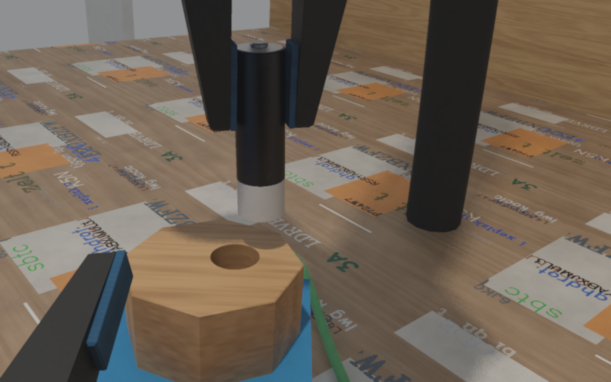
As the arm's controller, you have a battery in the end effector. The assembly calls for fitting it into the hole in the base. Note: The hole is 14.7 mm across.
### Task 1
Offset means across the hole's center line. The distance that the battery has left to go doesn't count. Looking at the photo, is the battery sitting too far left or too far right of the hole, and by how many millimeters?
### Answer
Too far right, 7.6 mm
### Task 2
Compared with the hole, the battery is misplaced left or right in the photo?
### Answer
Right
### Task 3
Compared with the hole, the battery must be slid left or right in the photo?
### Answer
Left
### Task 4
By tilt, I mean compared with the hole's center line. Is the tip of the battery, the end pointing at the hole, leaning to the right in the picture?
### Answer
Yes
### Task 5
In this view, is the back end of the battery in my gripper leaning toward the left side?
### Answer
Yes
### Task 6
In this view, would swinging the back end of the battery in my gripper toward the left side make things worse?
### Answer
Yes
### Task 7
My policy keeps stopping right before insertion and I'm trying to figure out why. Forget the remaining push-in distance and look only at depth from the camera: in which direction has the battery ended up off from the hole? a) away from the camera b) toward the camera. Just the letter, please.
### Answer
a
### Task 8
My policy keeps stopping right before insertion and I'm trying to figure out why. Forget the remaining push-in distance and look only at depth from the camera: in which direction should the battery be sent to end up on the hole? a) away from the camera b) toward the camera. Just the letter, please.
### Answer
b
